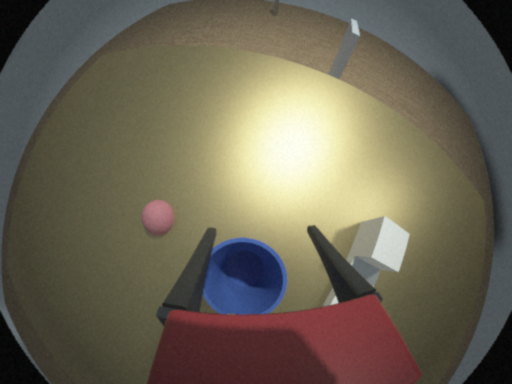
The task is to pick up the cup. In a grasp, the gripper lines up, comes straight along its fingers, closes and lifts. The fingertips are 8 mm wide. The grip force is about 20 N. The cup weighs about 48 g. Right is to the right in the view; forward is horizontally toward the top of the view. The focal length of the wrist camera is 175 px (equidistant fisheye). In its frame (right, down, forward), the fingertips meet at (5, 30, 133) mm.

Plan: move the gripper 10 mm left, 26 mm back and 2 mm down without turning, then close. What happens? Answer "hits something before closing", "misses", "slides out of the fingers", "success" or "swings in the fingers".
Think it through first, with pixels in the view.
Open fingertips: (203, 263) and (294, 261)
Their height above the table: 75 mm
Way in: clear.
Between the pads: nothing. They close 2 mm short of it.
Answer: misses

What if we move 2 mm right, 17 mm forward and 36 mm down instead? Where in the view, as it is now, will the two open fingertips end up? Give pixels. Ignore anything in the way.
(226, 216) and (297, 214)

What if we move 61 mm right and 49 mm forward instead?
(291, 173) and (360, 174)
